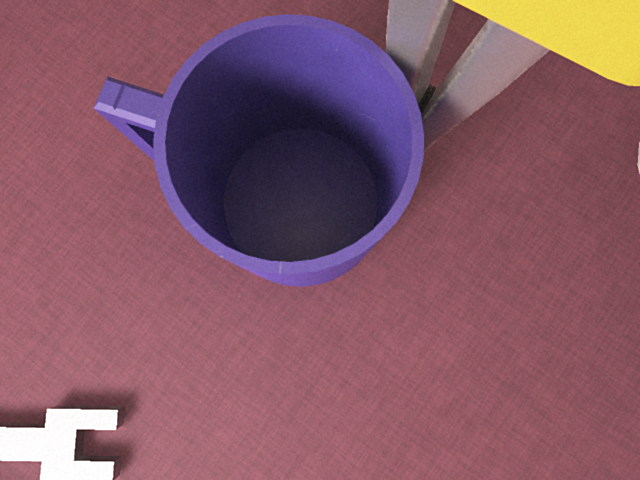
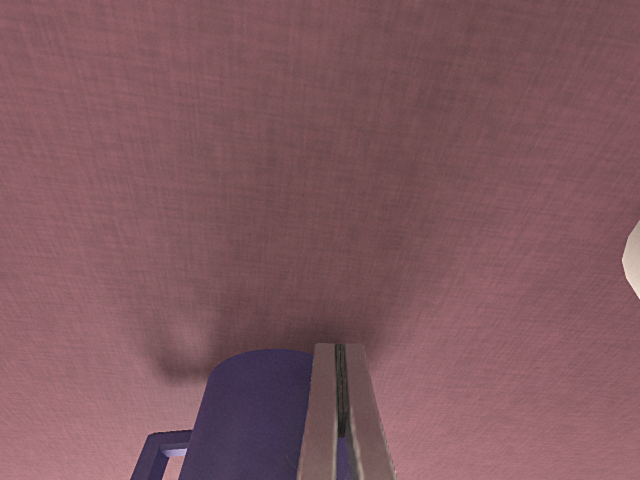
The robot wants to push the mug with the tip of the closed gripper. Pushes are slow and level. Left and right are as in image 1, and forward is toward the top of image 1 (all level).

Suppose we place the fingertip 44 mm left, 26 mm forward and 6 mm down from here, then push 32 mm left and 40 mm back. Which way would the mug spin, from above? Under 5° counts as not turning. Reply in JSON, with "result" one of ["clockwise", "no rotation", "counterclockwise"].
{"result": "counterclockwise"}
